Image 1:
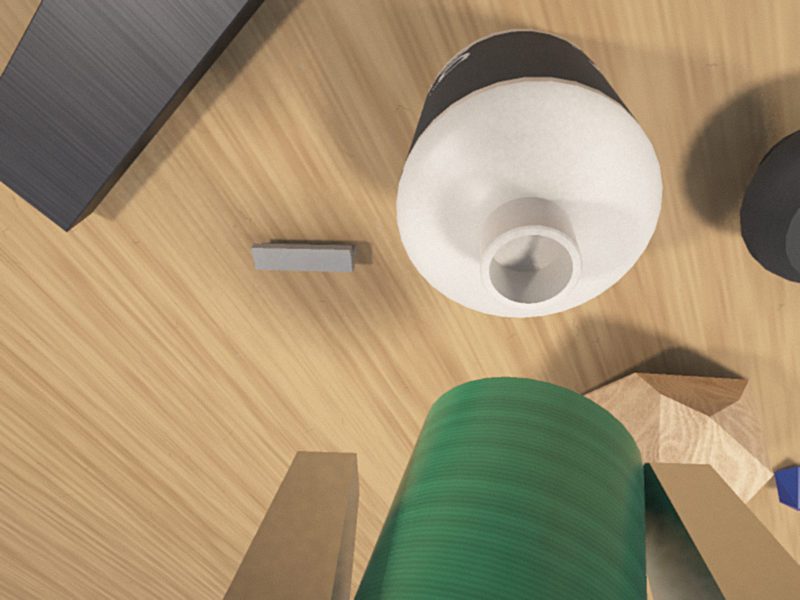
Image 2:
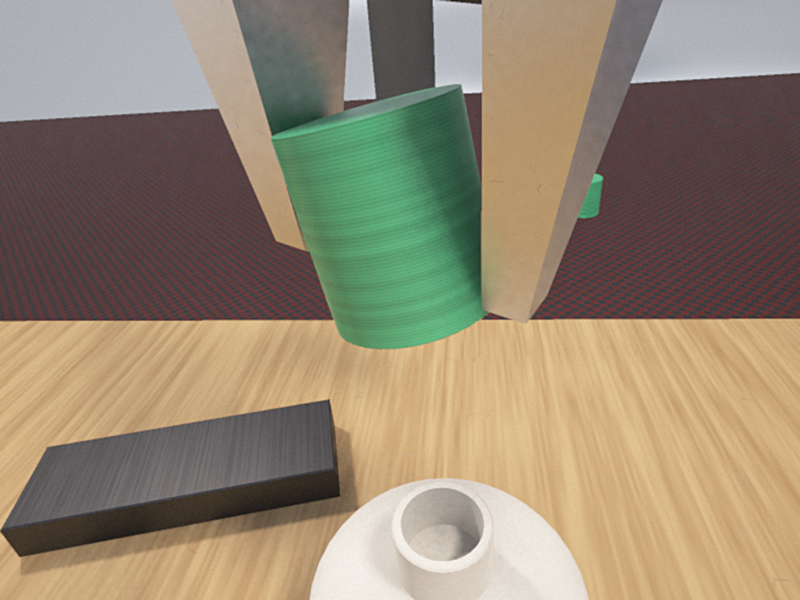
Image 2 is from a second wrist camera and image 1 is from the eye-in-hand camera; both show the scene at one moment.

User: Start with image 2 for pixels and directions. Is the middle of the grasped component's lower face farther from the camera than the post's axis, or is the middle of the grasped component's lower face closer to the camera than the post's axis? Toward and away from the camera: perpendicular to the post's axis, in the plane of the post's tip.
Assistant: farther
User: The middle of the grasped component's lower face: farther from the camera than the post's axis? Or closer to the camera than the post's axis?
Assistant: farther
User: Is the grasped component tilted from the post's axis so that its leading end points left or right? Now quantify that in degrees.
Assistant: right, 10°
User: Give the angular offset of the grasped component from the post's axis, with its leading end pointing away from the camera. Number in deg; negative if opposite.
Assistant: -6
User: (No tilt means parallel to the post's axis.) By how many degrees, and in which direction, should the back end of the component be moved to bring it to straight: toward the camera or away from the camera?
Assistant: 6°, toward the camera
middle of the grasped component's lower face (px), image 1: (526, 454)
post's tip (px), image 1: (530, 270)
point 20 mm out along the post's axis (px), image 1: (539, 339)
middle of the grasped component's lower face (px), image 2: (417, 305)
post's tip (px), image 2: (442, 522)
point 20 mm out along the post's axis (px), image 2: (437, 446)
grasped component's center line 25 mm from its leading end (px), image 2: (372, 137)
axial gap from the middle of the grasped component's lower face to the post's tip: 45 mm
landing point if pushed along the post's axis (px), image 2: (431, 501)
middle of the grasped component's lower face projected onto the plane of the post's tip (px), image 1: (510, 255)
